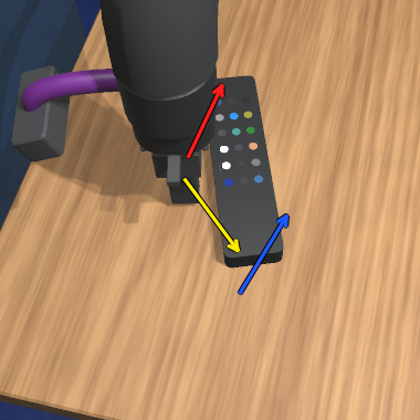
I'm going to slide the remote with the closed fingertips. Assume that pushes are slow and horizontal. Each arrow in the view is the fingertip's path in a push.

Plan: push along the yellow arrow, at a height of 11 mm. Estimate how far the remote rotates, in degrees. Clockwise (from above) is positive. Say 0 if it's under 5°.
-11
